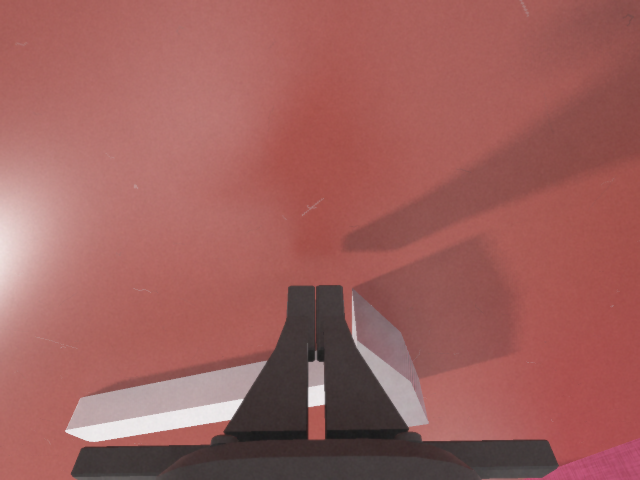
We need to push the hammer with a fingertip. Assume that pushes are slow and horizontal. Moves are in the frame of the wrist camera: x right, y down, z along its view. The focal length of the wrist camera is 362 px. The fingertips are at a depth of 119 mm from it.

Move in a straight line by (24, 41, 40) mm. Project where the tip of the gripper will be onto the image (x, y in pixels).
(371, 372)

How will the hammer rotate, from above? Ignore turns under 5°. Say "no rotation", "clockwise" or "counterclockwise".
clockwise
